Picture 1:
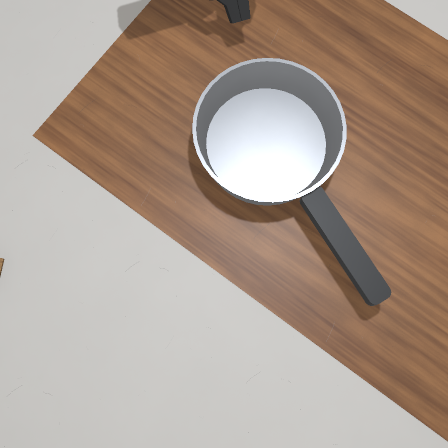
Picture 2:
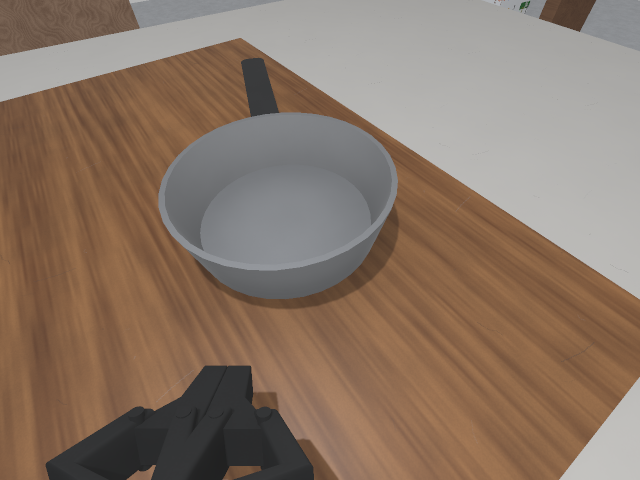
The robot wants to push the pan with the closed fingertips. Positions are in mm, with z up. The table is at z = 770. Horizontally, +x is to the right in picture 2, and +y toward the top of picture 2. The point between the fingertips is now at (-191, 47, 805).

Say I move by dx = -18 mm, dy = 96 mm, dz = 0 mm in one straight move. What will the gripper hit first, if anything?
The pan

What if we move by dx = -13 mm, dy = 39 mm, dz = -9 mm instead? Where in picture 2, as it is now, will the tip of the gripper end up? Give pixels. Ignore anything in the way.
(222, 305)

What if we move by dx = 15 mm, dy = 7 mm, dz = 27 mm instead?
(256, 335)
